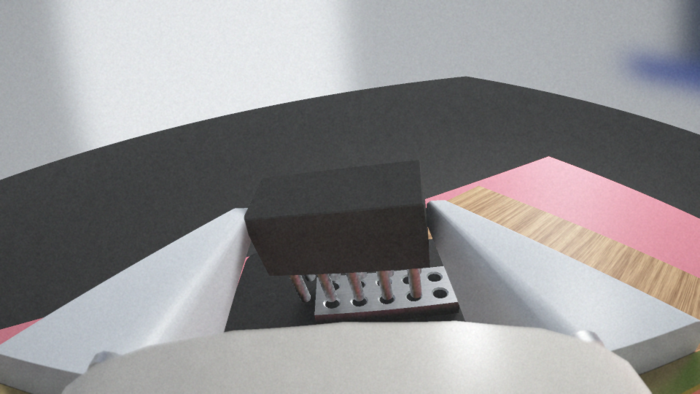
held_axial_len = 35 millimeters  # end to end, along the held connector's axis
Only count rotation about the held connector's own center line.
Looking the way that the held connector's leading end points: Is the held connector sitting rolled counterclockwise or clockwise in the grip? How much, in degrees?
Clockwise, 9°
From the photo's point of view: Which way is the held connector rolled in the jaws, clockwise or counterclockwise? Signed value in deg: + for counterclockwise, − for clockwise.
-9
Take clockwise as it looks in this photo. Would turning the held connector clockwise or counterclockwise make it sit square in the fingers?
Counterclockwise
